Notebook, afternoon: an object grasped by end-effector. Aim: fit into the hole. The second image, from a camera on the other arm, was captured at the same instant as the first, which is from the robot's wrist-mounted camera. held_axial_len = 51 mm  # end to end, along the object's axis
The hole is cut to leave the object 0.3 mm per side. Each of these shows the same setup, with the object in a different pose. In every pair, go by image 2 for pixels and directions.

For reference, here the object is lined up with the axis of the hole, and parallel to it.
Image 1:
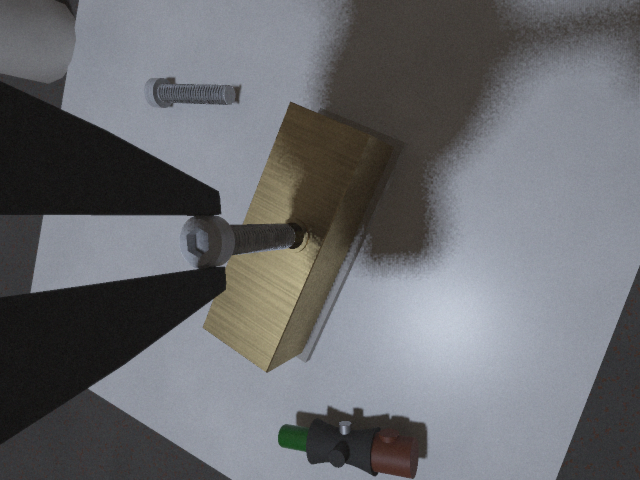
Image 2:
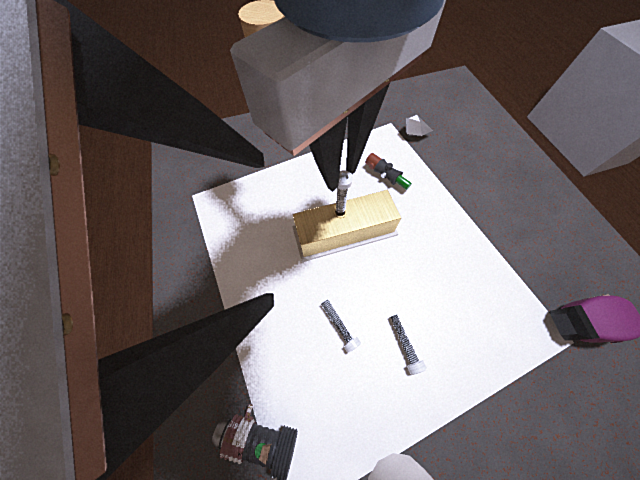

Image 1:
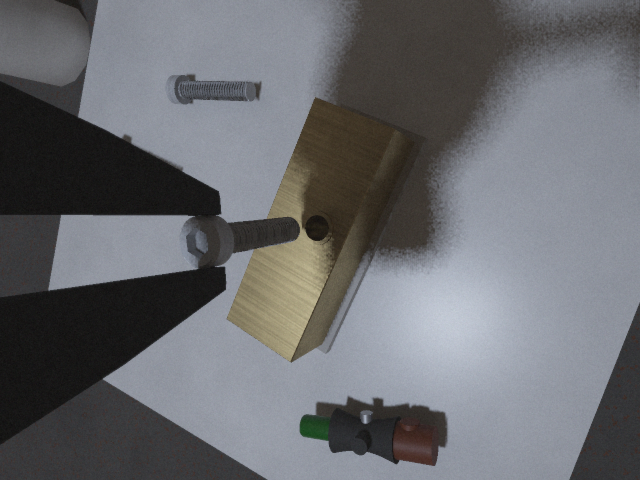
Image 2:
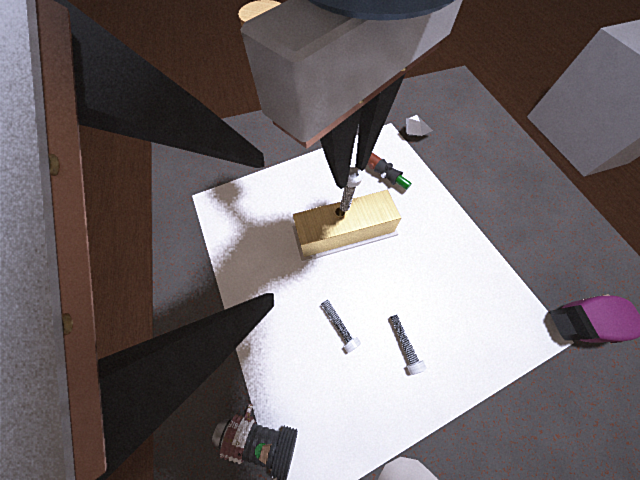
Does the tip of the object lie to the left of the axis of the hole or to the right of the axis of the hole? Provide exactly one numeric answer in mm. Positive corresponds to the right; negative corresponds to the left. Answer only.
4

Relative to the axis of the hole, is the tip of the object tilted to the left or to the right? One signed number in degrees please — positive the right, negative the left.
-4
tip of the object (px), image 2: [344, 207]
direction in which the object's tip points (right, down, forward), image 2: [-0.06, 0.44, 0.90]
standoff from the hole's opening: 14 mm

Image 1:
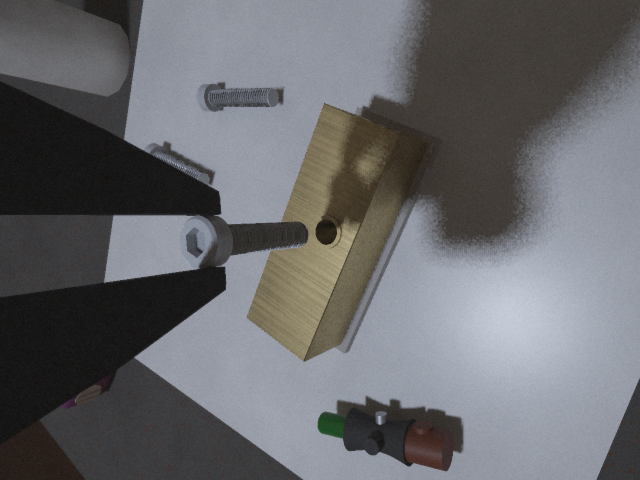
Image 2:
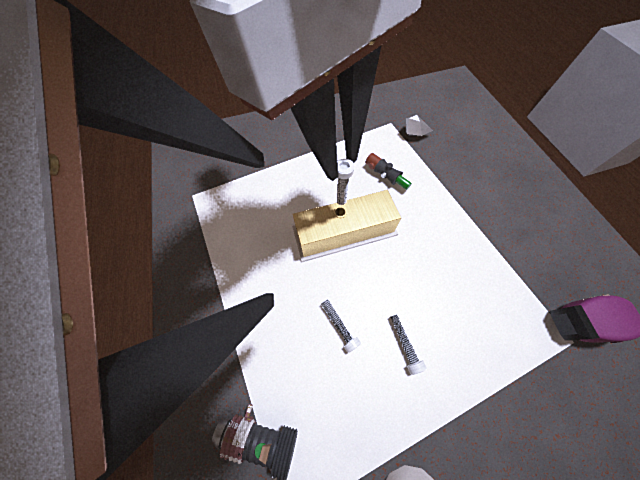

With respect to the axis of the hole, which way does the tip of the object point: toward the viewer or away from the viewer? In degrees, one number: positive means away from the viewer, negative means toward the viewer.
0

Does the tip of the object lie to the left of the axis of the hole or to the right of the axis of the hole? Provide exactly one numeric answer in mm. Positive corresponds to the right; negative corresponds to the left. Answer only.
0

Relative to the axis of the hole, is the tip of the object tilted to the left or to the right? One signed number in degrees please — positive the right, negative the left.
0
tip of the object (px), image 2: [341, 201]
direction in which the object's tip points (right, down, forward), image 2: [0.02, 0.44, 0.90]
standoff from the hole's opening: 20 mm
